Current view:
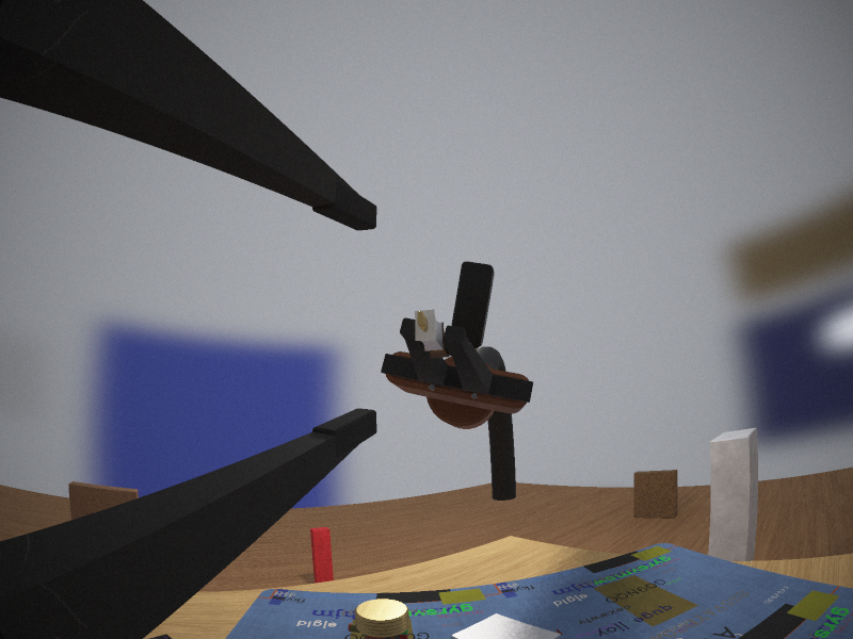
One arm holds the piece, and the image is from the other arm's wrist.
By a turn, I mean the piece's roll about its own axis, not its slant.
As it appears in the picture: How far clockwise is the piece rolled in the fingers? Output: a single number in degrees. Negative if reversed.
-15
